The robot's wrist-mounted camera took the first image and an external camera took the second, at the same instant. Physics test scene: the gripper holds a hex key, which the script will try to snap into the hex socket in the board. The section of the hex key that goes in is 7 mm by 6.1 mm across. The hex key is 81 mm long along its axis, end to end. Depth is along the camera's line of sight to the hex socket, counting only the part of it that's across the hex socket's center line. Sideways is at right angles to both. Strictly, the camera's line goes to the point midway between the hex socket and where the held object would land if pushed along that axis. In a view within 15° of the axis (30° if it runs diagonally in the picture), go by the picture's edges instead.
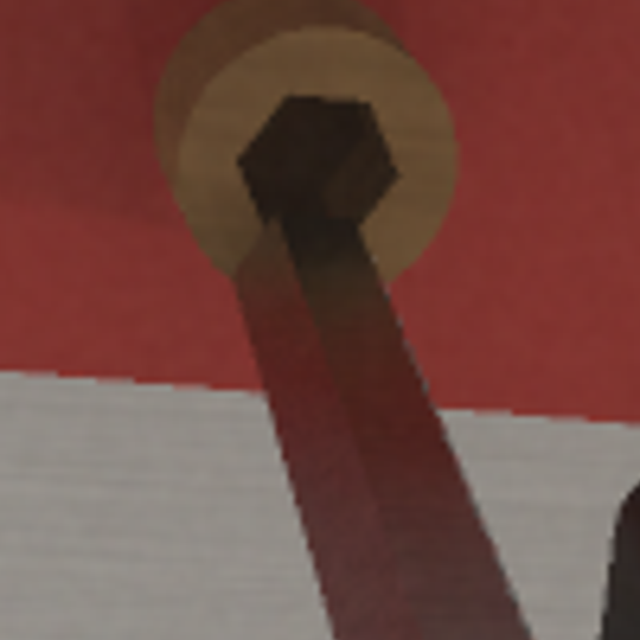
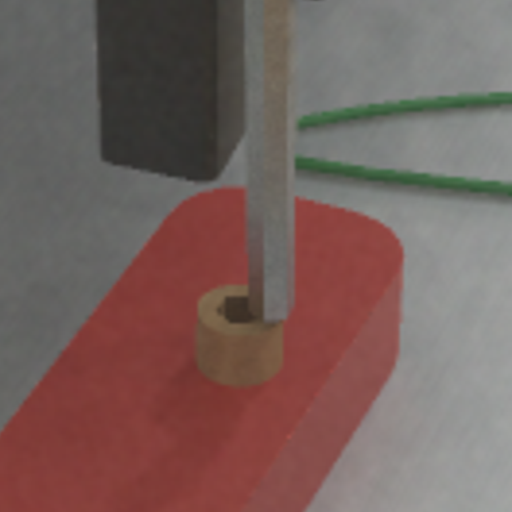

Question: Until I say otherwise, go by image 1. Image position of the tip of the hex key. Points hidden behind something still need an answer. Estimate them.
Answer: (307, 278)

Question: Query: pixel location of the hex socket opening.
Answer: (317, 168)

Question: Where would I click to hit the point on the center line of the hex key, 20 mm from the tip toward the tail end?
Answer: (355, 413)

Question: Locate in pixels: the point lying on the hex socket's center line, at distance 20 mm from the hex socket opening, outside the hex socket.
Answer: (395, 296)

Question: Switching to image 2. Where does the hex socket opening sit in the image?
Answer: (240, 309)

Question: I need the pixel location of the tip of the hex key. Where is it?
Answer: (271, 310)

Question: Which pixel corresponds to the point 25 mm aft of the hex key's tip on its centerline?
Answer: (271, 176)

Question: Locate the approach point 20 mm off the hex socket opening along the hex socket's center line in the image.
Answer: (244, 199)

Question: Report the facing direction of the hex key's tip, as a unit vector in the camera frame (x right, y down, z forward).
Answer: [-0.05, 0.81, 0.58]

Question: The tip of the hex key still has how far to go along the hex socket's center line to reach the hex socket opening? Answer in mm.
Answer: 1.3 mm

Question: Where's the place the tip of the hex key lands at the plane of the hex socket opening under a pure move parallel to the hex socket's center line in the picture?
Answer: (270, 317)

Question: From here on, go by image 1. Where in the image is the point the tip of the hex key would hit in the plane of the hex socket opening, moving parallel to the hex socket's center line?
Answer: (303, 270)

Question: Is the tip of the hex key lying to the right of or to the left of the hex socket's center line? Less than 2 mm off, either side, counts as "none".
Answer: left

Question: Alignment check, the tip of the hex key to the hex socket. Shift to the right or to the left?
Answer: right

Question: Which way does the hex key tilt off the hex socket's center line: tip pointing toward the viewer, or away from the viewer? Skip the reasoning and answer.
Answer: away

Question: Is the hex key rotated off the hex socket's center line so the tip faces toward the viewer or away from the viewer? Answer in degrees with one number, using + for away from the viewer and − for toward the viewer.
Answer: 2.3

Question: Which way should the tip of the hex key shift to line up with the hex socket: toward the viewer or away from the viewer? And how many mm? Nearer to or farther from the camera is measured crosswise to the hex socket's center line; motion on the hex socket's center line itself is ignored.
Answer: 3.8 mm toward

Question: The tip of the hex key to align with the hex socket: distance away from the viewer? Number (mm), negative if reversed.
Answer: -3.8

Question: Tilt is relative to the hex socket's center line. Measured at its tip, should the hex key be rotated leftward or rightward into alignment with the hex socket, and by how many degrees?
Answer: Leftward, 2.6°

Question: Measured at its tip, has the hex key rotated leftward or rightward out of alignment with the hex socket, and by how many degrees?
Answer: Rightward, 2.6°
